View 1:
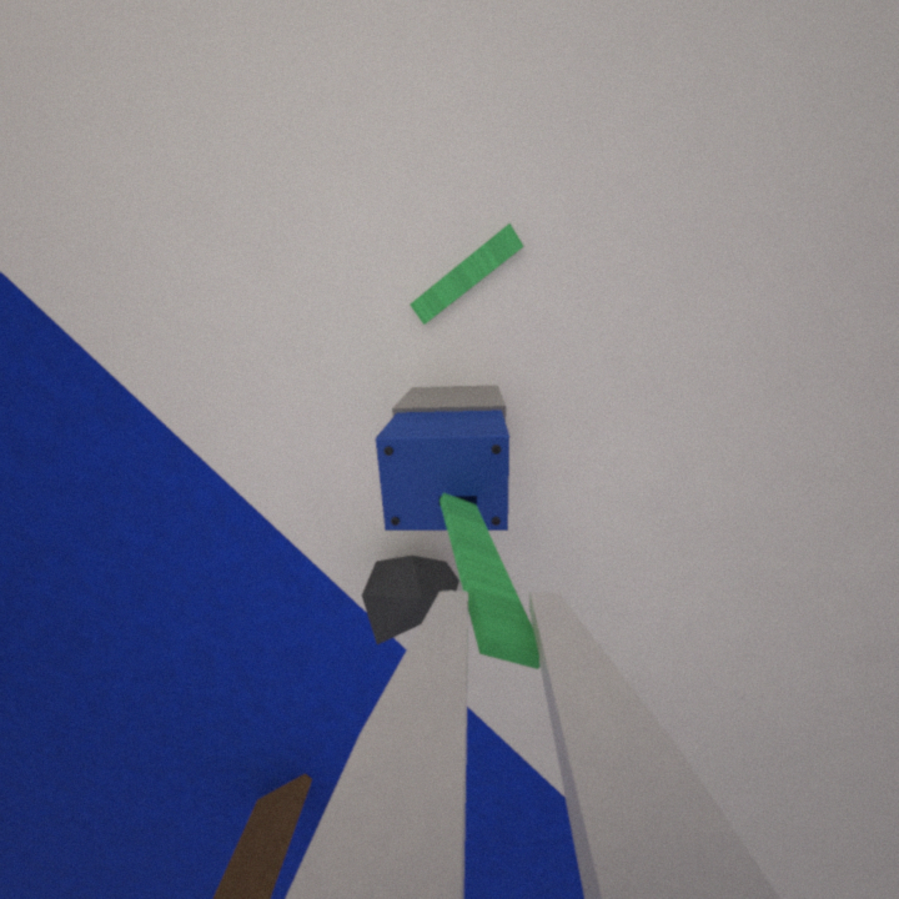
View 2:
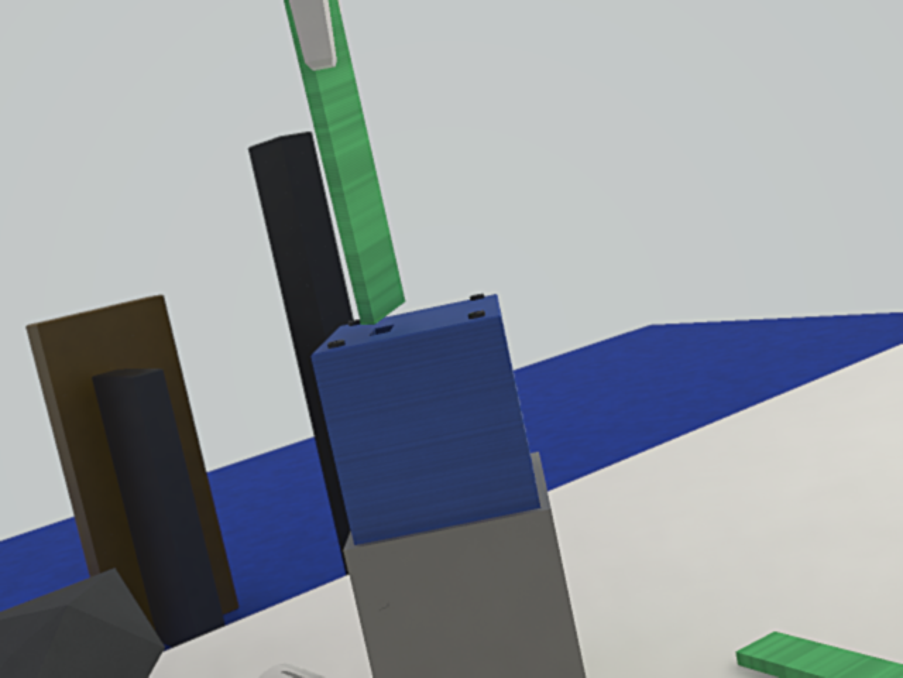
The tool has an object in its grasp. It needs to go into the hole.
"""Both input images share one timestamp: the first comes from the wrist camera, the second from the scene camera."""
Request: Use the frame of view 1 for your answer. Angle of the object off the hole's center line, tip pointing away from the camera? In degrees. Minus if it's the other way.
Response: 2
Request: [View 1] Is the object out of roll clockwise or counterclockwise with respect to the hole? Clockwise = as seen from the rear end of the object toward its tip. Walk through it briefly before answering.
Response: Across its tip, its midline runs from [441, 496] to [474, 508]
Matched to the hole, that would run from [439, 504] to [476, 500]
So it's rolled about 28° clockwise
So: clockwise
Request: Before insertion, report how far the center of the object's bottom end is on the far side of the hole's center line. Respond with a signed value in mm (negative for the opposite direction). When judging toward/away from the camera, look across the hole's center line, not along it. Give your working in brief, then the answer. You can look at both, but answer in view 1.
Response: View 1: tip at [458, 502], hole at [457, 501]
View 2: tip at [383, 313], hole at [381, 330]
Let g be the gap along the axis, d the offset away from view 1's camera, and s the offset to the right in view 1
s ≈ 0.1 mm
In view 1 it looks 0.5 mm out along the axis: 0.46 g + 0.89 d = 0.5
In view 2 it looks 3.8 mm out along the axis: 1.0 g + 0.02 d - 0.1 s = 3.8
Solving: g = 3.8 mm, d = -1.4 mm
So: -1.4
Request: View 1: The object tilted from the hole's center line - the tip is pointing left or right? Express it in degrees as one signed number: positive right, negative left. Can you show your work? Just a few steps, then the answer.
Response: Tip at [458, 502]
50 mm back along its center line: [485, 578]
If it were straight, that would be at [451, 581]
The difference has a component of 34.0 px right
At about 3.39 px/mm, that's 34.0 / 3.39 = 10.0 mm
Its rear end leans asin(10.0 / 50) = 12° that way, so its tip points left
So: -12
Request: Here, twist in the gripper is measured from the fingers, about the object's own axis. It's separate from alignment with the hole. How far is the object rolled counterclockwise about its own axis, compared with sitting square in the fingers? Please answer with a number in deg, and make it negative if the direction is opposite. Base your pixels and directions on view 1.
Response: -28
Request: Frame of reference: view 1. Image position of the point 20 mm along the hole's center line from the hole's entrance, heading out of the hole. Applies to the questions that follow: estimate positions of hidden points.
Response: [455, 525]
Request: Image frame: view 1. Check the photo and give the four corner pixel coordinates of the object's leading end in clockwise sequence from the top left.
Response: [443, 492], [476, 504], [472, 512], [439, 500]
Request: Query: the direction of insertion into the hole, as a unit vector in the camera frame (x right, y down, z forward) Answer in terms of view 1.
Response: [0.06, -0.32, 0.94]
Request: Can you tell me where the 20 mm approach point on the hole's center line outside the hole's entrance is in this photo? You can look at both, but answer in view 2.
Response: [364, 250]
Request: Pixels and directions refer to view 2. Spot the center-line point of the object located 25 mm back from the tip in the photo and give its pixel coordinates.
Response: [361, 215]
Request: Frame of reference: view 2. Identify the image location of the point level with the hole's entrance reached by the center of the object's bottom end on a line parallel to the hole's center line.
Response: [387, 328]
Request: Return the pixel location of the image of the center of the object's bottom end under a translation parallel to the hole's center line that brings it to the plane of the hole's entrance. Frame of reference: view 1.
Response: [458, 498]
